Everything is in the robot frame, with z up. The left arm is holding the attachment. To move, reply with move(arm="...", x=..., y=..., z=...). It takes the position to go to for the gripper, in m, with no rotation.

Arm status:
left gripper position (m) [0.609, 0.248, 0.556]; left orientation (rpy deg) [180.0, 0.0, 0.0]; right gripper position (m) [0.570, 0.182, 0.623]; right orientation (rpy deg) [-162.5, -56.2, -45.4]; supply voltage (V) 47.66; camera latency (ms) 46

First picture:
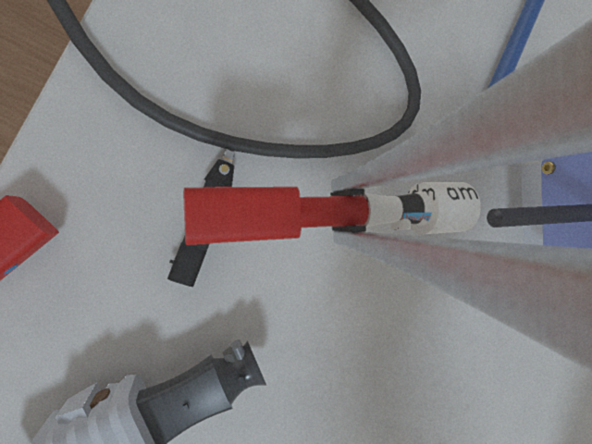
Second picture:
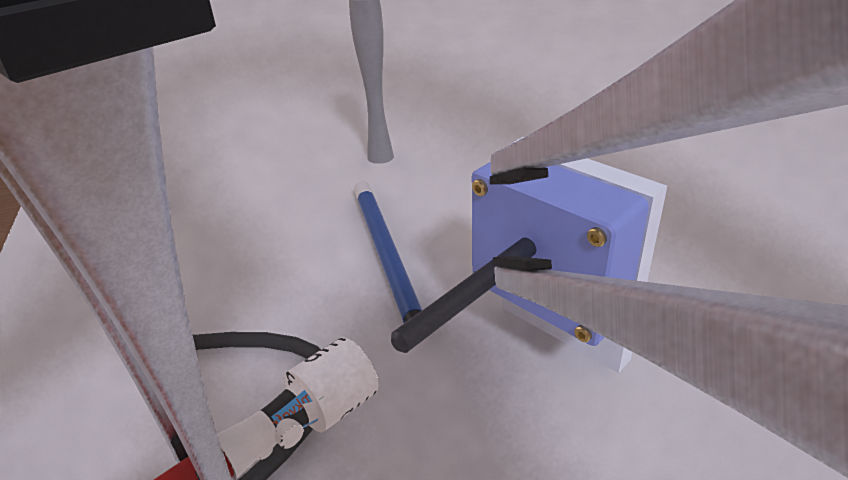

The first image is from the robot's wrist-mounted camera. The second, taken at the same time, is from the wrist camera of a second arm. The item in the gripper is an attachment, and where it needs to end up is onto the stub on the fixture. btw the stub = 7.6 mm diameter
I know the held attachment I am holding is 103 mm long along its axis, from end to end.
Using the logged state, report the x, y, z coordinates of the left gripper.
[0.609, 0.248, 0.556]
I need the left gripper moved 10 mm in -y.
move(arm="left", x=0.609, y=0.238, z=0.556)
